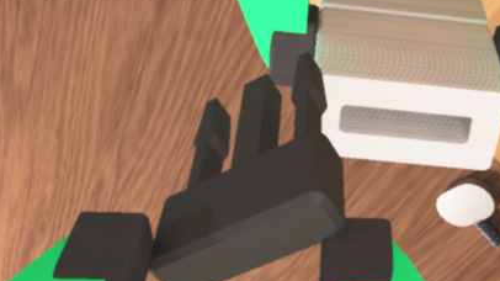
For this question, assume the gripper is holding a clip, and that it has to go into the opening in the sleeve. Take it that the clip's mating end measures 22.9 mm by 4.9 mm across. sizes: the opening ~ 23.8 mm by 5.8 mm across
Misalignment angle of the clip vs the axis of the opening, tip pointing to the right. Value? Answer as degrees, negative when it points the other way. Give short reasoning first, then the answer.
Tip at [263, 88]
30 mm back along its center line: [249, 199]
If it were straight, that would be at [240, 200]
The difference has a component of 9.3 px to the right
At about 7.23 px/mm, that's 9.3 / 7.23 = 1.3 mm
Its rear end leans asin(1.3 / 30) = 2° that way, so its tip points to the left
=> -2
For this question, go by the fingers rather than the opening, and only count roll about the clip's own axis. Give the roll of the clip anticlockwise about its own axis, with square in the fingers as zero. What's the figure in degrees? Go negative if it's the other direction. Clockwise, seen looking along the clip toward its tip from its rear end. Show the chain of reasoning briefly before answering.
Across its tip, its midline runs from [213, 113] to [316, 62]
Square in the fingers, that would run from [202, 88] to [323, 89]
So it's rolled about 29° anticlockwise
=> 29
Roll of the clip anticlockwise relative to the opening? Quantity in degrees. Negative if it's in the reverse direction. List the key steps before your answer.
Across its tip, its midline runs from [213, 113] to [316, 62]
Matched to the opening, that would run from [202, 83] to [323, 93]
So it's rolled about 33° anticlockwise
=> 33
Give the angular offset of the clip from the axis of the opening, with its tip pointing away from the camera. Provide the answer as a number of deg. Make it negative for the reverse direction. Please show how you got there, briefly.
If it were straight, the clip would be seen about 31° from end-on
It's seen about 30° from end-on
Its rear end leans 31 - 30 = 1° nearer to the camera, so its tip points further from the camera
=> 1
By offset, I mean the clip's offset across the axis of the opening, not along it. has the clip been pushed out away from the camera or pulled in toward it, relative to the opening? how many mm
pulled in toward the camera, 5.8 mm
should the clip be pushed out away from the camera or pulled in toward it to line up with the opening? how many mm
pushed out away from the camera, 5.8 mm
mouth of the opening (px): [405, 124]
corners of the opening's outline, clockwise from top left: [340, 104], [475, 117], [467, 144], [337, 132]
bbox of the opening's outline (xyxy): [337, 104, 475, 144]
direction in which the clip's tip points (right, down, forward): [-0.03, -0.70, 0.72]
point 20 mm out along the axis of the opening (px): [411, 195]
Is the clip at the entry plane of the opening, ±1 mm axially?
yes
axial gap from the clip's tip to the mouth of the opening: 0.5 mm
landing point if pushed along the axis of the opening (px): [263, 87]
